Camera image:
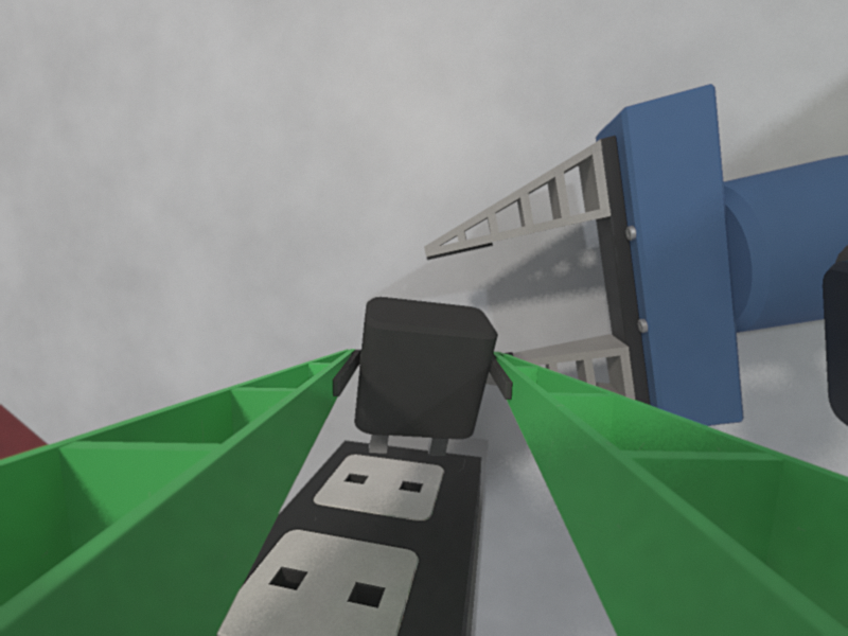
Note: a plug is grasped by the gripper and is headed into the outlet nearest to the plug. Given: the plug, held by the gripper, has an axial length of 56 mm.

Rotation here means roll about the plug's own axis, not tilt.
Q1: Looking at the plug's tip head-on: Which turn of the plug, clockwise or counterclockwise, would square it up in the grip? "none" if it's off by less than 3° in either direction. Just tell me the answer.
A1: counterclockwise
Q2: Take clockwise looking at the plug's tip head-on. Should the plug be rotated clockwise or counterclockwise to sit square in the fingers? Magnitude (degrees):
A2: 6° counterclockwise
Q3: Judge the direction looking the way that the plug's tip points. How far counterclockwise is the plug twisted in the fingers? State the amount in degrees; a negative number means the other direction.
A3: 6
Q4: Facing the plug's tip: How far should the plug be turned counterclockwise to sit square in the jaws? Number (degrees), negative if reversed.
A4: 6
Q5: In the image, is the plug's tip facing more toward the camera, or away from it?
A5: away
